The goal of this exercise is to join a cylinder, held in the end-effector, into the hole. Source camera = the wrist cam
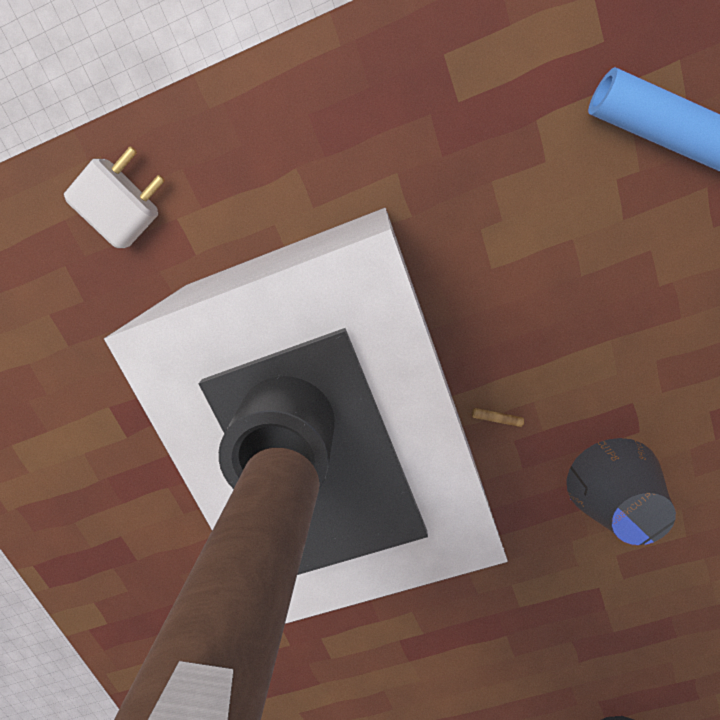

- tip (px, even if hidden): (282, 478)
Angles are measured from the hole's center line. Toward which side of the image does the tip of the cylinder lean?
Right
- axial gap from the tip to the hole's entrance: 0.013 m
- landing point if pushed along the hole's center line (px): (287, 459)
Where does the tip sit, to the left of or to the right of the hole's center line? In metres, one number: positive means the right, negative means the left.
0.005
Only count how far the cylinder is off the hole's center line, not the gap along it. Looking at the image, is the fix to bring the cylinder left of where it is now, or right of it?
The fix is to bring it left.
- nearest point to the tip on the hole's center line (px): (266, 480)
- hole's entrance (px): (273, 461)
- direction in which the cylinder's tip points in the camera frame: [0.07, -0.33, 0.94]
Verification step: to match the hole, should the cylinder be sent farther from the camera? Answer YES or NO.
YES
